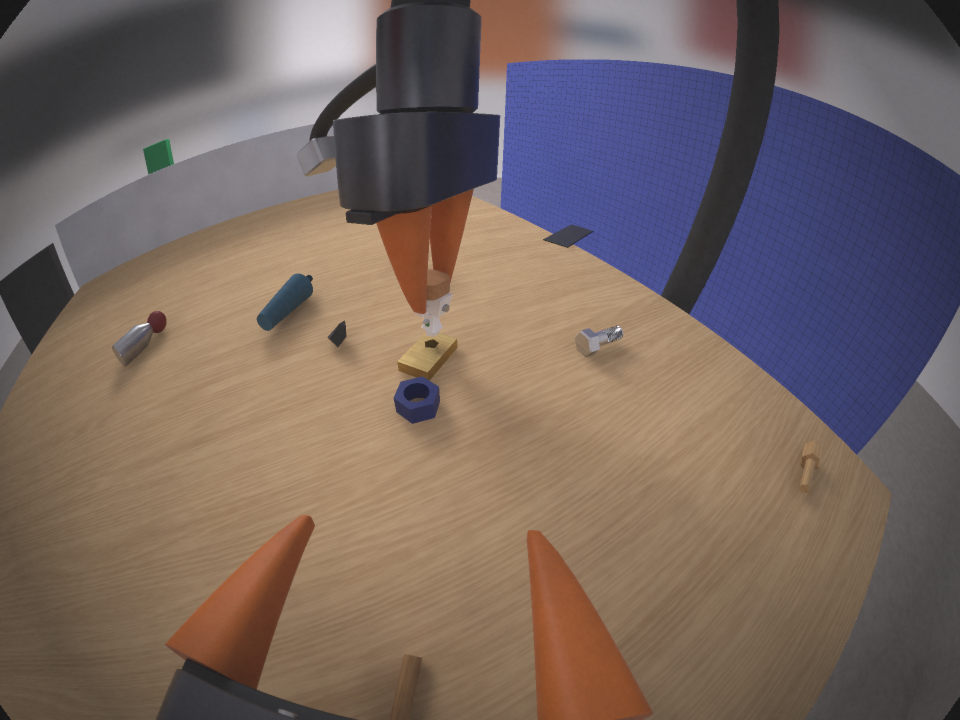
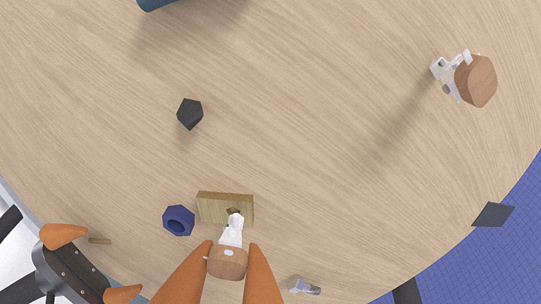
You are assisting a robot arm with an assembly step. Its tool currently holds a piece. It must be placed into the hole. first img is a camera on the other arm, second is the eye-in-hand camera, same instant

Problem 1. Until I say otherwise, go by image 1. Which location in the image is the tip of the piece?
(432, 333)

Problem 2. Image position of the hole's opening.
(431, 343)

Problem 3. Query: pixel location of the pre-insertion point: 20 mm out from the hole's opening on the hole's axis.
(429, 321)

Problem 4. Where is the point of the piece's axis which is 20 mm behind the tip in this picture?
(431, 309)

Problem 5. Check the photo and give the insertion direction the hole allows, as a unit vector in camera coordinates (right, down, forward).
[-0.02, 0.74, 0.67]

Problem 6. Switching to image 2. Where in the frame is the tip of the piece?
(236, 217)

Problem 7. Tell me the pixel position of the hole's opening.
(233, 212)

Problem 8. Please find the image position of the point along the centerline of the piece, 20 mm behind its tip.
(232, 238)

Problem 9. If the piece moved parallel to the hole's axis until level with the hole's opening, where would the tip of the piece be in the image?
(238, 211)

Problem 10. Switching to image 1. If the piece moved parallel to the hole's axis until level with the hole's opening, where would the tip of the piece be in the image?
(432, 340)

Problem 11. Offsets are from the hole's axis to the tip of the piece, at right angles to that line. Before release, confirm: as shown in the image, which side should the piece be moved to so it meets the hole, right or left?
Left

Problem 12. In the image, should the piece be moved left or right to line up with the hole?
Left

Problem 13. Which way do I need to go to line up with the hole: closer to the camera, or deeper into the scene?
Closer to the camera.

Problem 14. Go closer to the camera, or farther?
Closer.

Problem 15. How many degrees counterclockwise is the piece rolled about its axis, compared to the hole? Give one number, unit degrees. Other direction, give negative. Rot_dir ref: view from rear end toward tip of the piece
-10

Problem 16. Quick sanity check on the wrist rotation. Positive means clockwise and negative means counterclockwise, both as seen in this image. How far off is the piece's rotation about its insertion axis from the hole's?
10°

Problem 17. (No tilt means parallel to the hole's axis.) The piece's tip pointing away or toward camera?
toward

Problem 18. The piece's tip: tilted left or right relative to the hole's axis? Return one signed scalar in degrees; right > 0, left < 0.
-1
